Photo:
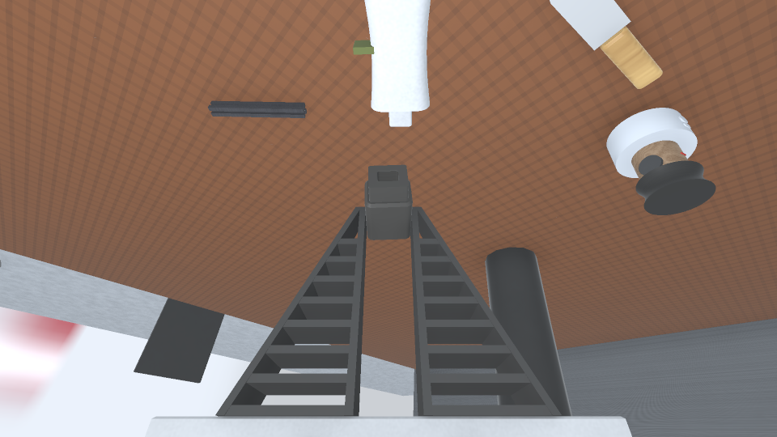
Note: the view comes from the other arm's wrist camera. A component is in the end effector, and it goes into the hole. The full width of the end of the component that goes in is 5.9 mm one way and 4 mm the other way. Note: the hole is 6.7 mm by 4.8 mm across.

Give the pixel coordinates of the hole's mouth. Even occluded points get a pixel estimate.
(388, 175)
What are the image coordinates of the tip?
(400, 122)
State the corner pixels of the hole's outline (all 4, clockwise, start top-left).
(377, 171), (398, 170), (399, 180), (377, 181)
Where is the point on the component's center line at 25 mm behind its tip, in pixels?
(398, 17)
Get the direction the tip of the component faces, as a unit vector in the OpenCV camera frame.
[0.05, 0.68, 0.73]
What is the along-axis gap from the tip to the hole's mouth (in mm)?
18.7 mm
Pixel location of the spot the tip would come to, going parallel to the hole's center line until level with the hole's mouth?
(399, 176)
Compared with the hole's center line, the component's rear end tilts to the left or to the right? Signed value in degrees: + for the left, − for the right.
3
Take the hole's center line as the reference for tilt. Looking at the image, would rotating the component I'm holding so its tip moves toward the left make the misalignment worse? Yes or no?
No
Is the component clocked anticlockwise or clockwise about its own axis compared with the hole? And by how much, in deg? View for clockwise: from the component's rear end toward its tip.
clockwise, 5 degrees
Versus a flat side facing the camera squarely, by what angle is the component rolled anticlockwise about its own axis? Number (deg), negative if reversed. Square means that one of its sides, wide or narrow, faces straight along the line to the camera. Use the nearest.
-2
